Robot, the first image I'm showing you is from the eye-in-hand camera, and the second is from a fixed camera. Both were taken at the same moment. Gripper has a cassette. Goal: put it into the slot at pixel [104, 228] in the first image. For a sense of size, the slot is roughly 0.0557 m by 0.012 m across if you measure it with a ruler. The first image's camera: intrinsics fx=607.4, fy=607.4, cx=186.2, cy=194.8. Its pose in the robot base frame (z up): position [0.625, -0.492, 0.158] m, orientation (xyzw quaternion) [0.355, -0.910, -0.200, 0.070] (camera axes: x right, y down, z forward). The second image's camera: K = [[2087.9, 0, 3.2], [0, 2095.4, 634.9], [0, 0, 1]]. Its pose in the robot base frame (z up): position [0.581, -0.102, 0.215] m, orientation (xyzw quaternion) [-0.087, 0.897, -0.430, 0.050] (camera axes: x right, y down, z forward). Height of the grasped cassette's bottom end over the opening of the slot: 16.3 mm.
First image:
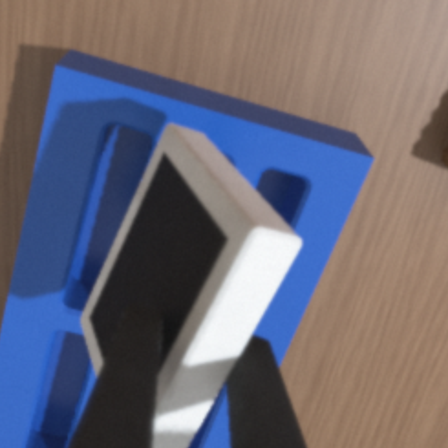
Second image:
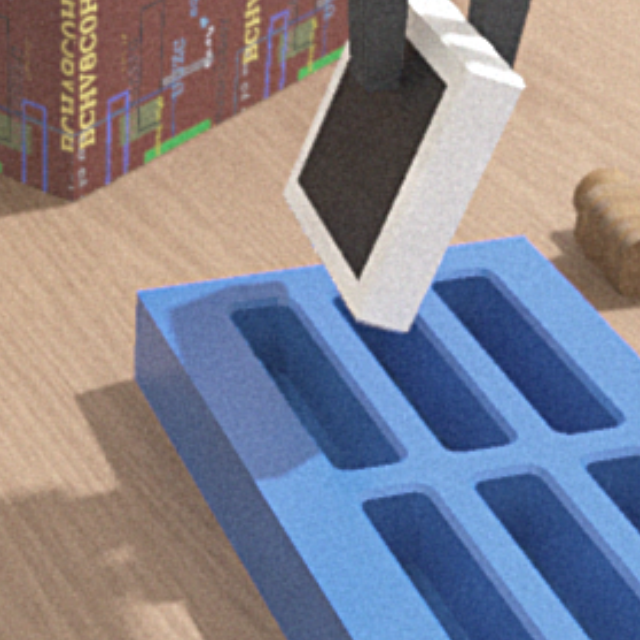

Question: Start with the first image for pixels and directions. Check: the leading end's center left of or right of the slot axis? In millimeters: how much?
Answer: right, 8.4 mm
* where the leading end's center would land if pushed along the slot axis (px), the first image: [144, 201]

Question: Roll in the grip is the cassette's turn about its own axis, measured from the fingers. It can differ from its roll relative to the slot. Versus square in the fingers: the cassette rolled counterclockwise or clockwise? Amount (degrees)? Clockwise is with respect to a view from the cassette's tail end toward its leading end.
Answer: clockwise, 7 deg
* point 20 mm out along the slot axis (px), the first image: [92, 269]
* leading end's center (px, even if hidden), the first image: [139, 231]
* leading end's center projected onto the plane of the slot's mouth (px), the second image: [332, 342]

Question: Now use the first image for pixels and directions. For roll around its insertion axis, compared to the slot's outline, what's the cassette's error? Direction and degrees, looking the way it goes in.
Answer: Clockwise 8°

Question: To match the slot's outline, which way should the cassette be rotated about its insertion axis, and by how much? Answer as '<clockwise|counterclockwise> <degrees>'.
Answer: counterclockwise 8
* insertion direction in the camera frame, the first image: [0.02, -0.41, 0.91]

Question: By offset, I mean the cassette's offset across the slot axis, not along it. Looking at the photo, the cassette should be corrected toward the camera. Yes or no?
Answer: No

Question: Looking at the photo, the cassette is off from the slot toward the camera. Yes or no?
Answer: Yes
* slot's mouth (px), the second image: [311, 378]
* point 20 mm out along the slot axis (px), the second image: [321, 277]
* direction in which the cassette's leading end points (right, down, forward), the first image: [-0.33, -0.46, 0.82]
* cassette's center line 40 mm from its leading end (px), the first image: [199, 348]
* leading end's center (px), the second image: [340, 262]
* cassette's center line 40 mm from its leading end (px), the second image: [436, 47]

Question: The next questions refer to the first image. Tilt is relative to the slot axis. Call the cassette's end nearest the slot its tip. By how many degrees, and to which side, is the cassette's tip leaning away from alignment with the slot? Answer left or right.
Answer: 21 degrees, left

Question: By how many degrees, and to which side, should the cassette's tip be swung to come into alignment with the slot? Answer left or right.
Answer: 21 degrees, right
